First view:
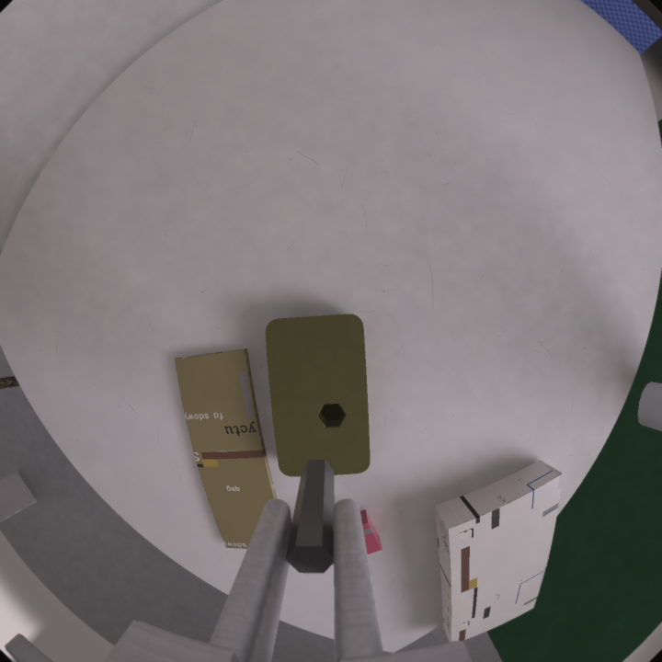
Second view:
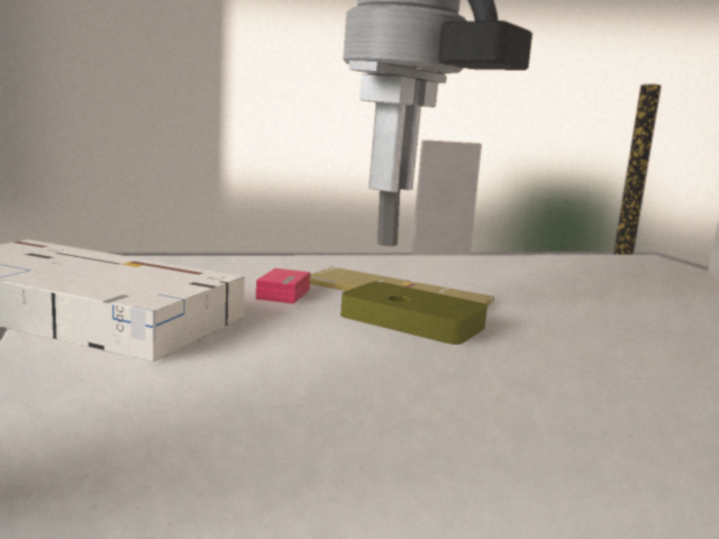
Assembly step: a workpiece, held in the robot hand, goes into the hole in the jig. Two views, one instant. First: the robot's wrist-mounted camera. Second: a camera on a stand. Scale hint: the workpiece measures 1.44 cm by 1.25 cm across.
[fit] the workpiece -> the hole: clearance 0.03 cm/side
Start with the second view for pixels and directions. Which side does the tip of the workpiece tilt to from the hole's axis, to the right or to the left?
right
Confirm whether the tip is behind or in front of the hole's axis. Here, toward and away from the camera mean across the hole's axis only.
behind
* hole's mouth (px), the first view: (331, 415)
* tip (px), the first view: (317, 471)
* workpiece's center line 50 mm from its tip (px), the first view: (311, 548)
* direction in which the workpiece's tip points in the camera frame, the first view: [0.00, -0.03, 1.00]
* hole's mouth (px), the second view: (398, 298)
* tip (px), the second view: (387, 244)
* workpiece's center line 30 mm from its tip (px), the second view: (389, 202)
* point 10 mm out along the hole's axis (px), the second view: (400, 284)
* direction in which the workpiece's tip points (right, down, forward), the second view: [-0.04, 0.98, 0.21]
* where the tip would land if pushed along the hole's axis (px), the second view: (383, 292)
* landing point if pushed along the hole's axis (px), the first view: (320, 443)
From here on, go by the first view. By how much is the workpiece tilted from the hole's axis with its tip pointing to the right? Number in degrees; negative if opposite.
0
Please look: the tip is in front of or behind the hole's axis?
behind
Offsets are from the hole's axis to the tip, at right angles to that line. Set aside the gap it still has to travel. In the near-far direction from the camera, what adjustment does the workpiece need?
Move it nearer the camera.
